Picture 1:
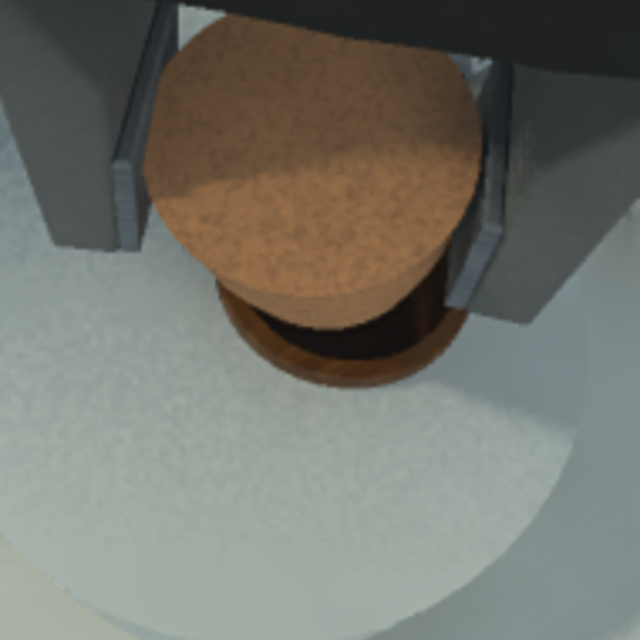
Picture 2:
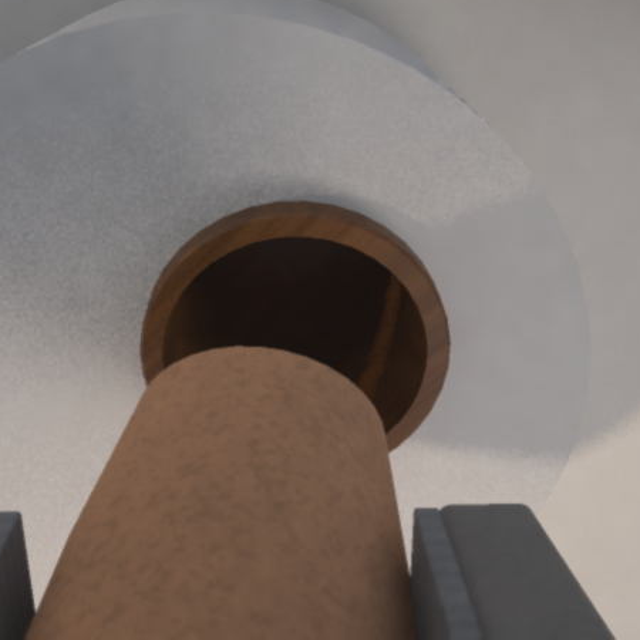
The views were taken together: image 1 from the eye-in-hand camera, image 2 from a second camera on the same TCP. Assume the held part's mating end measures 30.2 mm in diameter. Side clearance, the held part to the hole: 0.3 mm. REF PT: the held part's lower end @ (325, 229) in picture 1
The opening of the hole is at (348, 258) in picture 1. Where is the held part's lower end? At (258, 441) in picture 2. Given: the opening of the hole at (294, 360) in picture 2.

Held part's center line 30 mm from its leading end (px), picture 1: (312, 150)
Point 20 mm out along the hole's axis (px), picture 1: (368, 190)
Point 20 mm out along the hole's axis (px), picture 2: (300, 467)
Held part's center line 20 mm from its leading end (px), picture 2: (230, 619)
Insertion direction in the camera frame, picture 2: [0.02, -0.44, 0.90]
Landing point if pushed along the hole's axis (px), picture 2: (260, 378)
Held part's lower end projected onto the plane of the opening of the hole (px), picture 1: (316, 268)

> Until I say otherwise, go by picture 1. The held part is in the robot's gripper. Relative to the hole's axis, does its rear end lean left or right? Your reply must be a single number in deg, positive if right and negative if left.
-5

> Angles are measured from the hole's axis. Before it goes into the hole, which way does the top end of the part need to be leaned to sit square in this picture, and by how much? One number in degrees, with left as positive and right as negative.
-5°

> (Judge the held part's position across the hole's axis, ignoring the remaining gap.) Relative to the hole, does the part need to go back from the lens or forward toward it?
Back from the lens, 3 mm.

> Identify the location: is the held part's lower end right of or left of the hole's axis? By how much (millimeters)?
Left, 4 mm

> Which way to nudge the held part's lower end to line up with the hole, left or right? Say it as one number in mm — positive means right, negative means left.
4

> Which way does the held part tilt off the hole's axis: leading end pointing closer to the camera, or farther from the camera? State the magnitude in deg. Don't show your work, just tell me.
Farther, 13°

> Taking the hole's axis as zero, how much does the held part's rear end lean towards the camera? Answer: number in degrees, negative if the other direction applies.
13

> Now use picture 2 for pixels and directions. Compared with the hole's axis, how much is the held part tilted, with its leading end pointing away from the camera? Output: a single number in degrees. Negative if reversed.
-12

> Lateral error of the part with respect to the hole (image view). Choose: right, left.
Left

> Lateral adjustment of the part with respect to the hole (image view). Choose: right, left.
Right
